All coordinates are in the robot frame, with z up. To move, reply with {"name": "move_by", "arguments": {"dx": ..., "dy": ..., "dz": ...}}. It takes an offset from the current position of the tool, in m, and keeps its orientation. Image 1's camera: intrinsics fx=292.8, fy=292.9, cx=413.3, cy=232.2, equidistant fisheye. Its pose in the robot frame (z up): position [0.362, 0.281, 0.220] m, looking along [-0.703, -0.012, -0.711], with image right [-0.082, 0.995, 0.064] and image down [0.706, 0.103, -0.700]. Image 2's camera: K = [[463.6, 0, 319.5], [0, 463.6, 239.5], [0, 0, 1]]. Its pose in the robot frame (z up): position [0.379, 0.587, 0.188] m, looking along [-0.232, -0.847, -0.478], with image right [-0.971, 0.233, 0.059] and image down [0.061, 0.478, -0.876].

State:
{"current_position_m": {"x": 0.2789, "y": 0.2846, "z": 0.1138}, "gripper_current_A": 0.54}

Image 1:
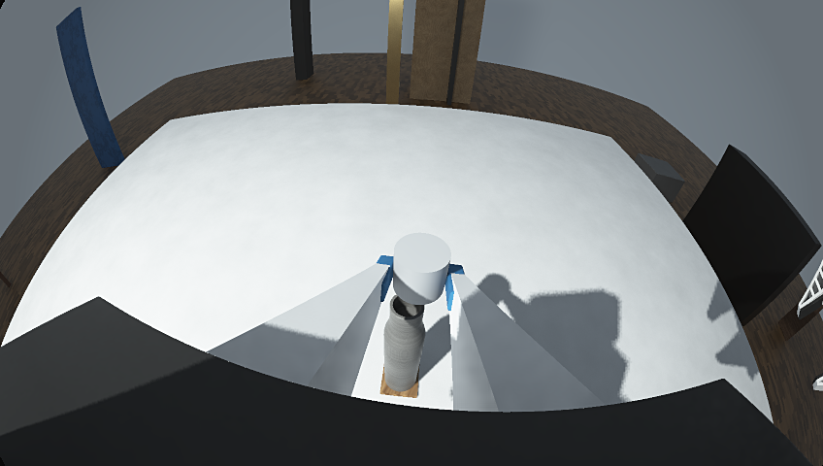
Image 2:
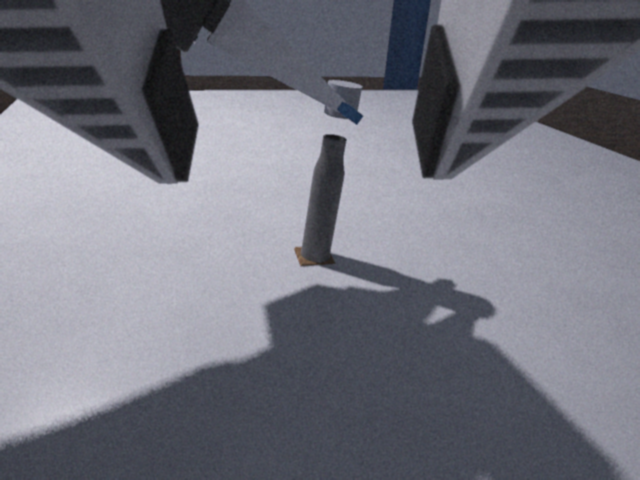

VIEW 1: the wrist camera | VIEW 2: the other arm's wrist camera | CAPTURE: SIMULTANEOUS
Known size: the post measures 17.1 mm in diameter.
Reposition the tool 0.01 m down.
{"name": "move_by", "arguments": {"dx": 0.0000, "dy": 0.0000, "dz": -0.0100}}

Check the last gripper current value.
0.54 A

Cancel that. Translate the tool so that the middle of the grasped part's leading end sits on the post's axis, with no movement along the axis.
{"name": "move_by", "arguments": {"dx": -0.0003, "dy": -0.0041, "dz": 0.0000}}
